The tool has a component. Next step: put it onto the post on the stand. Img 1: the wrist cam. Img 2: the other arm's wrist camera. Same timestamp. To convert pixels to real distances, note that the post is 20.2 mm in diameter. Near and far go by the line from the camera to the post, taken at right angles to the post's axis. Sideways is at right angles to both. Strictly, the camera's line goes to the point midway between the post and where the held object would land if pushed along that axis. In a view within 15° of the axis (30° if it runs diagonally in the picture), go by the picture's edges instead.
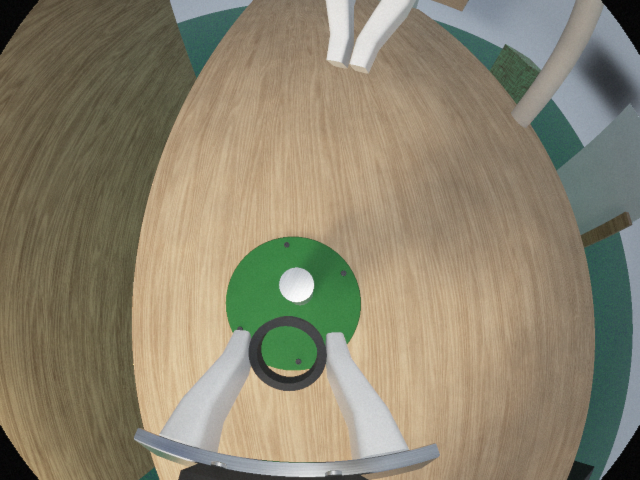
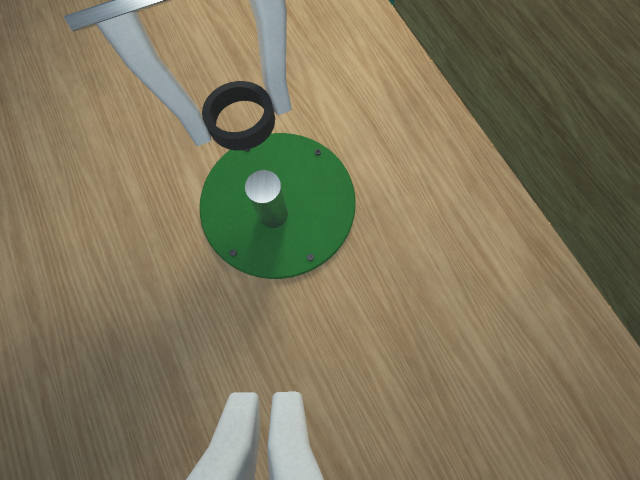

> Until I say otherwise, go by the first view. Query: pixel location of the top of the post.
(296, 284)

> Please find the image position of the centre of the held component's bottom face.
(288, 350)

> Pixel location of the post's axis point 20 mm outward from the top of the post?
(294, 279)

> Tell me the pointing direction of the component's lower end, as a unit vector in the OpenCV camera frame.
[-0.05, 0.26, 0.97]

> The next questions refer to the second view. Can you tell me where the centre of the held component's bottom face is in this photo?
(242, 122)

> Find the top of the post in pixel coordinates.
(262, 186)

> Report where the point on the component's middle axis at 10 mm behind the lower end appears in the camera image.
(237, 110)

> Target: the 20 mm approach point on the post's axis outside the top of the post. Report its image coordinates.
(256, 170)

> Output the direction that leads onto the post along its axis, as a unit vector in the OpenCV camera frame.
[0.00, 0.29, 0.96]

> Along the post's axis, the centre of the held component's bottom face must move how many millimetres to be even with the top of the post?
9.4 mm

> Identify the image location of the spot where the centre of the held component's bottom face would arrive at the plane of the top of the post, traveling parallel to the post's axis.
(245, 131)

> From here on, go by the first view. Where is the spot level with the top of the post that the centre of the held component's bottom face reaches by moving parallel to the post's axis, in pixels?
(290, 348)

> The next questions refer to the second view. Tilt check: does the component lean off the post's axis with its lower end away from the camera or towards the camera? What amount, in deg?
4° towards

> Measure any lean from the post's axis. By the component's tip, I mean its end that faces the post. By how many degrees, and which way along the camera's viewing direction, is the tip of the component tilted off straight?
4° toward the camera

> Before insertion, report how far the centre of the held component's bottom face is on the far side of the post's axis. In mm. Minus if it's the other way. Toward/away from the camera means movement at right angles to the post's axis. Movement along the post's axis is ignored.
37.4

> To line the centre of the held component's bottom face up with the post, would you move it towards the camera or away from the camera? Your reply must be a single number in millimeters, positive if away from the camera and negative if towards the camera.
-37.4
